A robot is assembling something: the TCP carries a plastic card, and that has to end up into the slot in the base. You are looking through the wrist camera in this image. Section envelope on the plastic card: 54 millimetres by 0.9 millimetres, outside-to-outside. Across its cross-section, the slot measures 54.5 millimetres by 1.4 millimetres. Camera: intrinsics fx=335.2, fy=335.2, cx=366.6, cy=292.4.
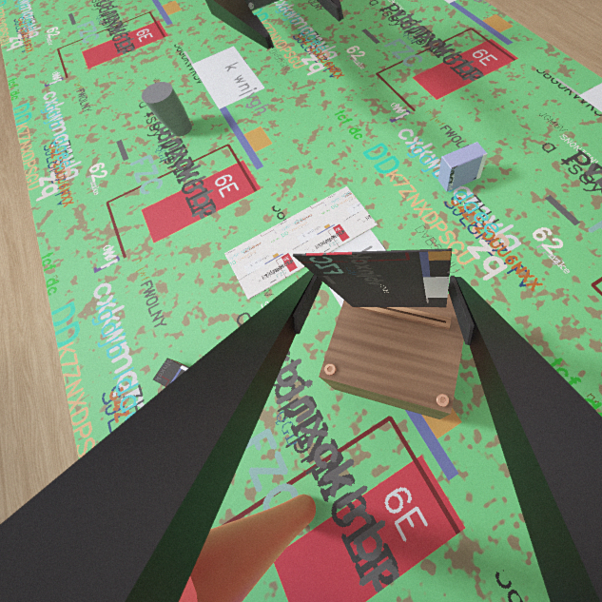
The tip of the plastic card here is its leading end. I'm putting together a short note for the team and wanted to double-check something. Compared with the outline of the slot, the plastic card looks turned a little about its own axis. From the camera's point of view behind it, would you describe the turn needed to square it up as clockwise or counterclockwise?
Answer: Clockwise
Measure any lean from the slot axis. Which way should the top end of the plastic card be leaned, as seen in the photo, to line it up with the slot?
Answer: Right
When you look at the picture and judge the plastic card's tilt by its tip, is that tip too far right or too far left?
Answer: The tip is too far right.
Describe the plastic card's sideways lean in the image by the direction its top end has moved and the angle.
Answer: Left, 7°
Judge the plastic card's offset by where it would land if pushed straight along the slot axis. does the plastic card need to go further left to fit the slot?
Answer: no
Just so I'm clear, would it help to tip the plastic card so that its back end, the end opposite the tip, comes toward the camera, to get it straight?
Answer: No
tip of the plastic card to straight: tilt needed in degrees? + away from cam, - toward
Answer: -9°
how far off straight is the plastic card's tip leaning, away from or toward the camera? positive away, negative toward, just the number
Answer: +9°
